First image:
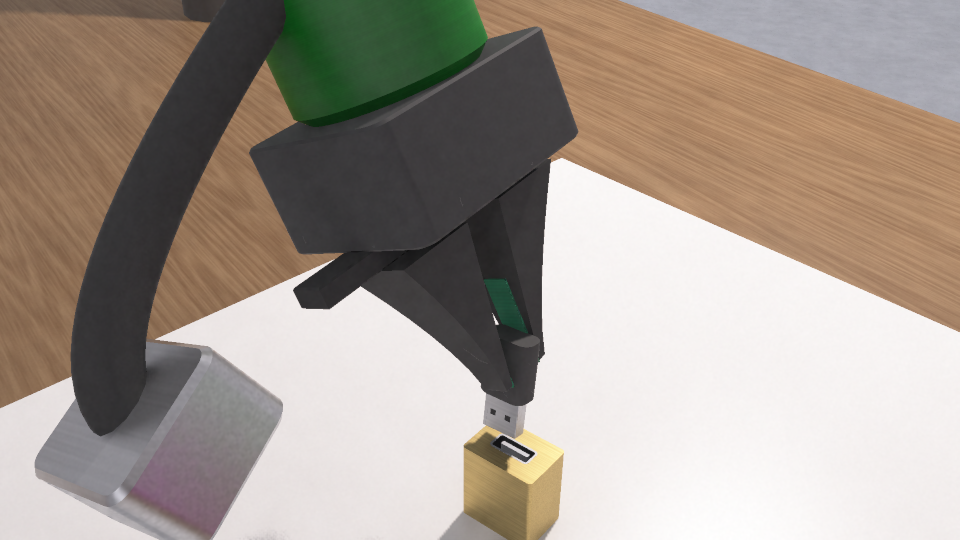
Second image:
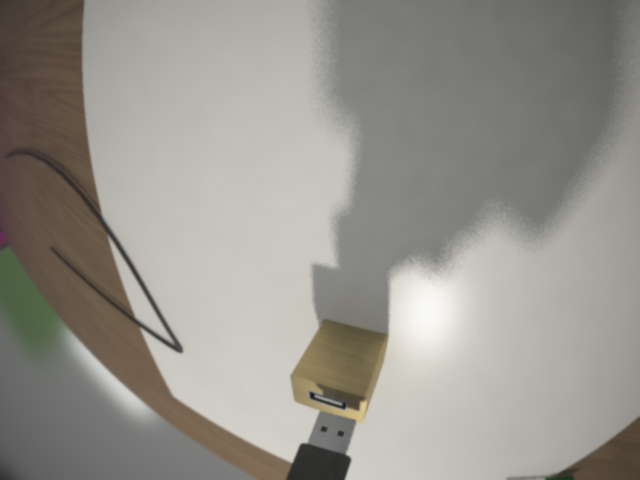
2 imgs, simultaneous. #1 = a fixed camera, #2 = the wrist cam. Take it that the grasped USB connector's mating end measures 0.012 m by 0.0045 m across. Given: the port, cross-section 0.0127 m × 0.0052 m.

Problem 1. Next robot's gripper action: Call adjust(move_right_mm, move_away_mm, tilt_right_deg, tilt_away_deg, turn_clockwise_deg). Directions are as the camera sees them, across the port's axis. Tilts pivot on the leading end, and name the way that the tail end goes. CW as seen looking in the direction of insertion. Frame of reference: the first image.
adjust(3.5, -4.1, -4, -11, 1)
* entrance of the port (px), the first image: [513, 448]
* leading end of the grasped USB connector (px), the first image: [502, 428]
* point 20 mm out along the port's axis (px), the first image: [515, 397]
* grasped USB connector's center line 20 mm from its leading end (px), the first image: [509, 369]
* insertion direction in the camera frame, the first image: [-0.01, 0.84, 0.54]
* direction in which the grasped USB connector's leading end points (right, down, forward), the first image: [-0.09, 0.92, 0.38]
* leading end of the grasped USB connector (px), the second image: [338, 417]
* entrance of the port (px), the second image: [327, 400]
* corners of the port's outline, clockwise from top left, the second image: [309, 390], [346, 402], [345, 410], [309, 398]
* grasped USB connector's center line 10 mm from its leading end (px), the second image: [328, 445]
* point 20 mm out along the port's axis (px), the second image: [301, 452]
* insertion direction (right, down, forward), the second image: [0.38, -0.46, 0.80]
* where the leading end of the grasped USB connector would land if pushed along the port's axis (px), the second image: [342, 407]
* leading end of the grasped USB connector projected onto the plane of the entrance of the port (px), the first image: [502, 438]

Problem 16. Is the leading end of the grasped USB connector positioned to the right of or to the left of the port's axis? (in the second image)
right
